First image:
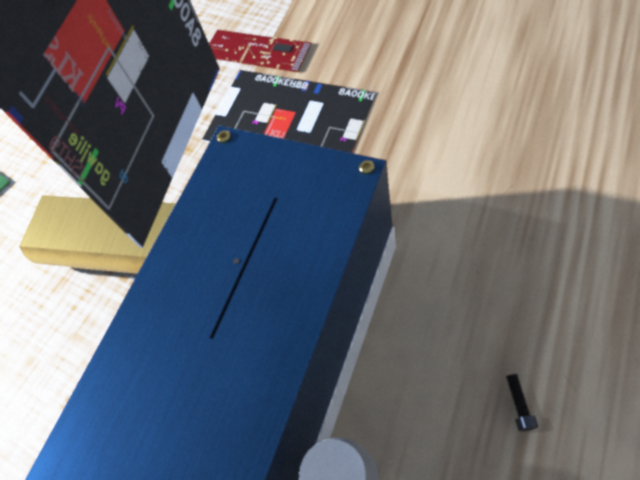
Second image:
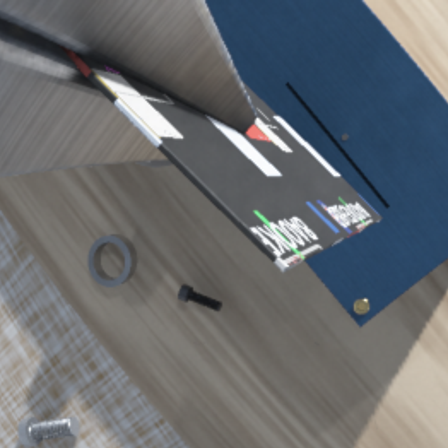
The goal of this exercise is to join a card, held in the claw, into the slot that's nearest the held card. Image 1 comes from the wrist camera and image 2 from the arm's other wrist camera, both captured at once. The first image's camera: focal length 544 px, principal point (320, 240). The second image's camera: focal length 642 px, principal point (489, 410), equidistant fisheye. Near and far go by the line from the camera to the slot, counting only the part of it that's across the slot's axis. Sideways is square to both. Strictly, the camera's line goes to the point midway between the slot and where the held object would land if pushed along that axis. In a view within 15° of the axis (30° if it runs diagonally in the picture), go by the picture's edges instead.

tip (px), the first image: (183, 151)
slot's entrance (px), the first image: (245, 264)
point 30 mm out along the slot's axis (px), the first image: (216, 220)
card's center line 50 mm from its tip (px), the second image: (229, 126)

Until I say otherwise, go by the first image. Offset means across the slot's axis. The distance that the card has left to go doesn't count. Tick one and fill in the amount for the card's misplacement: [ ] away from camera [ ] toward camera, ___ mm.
Away from camera, 2 mm

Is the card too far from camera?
Yes
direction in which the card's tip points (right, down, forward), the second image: [-0.04, -0.35, 0.94]
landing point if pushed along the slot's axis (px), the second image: (343, 151)
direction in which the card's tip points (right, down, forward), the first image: [0.16, 0.46, 0.88]

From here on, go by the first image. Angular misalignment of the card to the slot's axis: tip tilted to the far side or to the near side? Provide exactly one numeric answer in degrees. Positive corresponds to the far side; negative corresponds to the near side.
0
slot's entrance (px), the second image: (336, 144)

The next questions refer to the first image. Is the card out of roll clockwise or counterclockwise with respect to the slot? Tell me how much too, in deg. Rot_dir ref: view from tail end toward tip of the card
counterclockwise, 6 degrees

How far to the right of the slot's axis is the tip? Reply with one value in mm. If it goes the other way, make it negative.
3

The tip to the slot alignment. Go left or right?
left
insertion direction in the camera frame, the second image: [-0.05, -0.35, 0.94]
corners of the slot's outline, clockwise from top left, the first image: (273, 199), (277, 200), (214, 336), (210, 335)
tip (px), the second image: (302, 141)
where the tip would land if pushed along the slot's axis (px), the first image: (248, 255)
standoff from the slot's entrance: 58 mm
